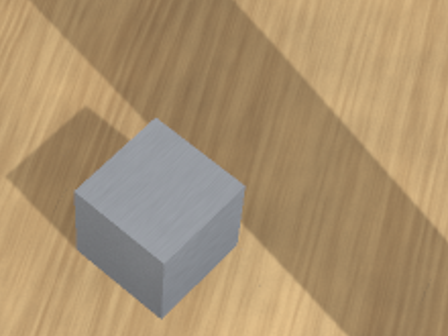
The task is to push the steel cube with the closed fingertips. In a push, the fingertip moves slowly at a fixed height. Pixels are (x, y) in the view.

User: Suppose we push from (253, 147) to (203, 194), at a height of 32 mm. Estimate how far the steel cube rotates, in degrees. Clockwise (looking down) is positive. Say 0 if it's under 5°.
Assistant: 24
